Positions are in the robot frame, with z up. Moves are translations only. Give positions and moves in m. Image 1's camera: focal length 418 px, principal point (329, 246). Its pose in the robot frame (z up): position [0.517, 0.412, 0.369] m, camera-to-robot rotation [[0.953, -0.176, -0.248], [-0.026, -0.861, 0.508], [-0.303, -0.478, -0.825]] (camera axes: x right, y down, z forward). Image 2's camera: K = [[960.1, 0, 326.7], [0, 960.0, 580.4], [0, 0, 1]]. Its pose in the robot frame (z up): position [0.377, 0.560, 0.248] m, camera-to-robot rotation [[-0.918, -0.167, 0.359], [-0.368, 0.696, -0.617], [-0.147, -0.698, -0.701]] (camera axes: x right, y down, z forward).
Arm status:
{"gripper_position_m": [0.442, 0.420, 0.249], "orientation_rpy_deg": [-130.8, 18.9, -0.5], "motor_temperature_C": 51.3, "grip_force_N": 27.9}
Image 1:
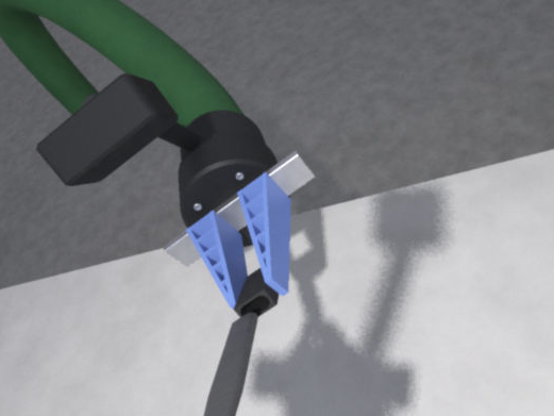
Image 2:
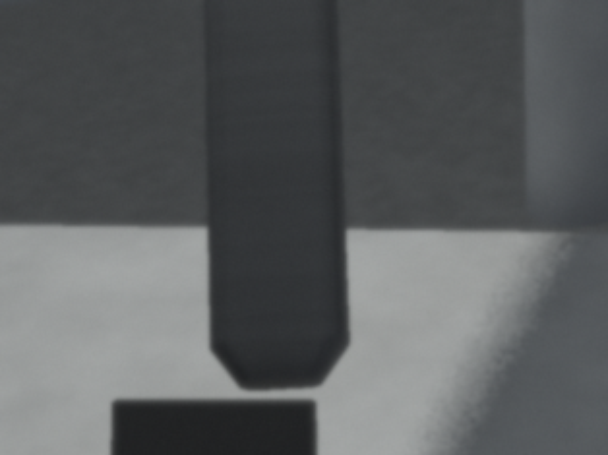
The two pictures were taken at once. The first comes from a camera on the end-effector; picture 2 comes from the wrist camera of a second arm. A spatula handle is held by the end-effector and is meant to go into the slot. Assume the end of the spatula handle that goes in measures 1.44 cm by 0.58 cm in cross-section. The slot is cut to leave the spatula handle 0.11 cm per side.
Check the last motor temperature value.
51.3 C
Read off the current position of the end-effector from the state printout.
[0.442, 0.420, 0.249]
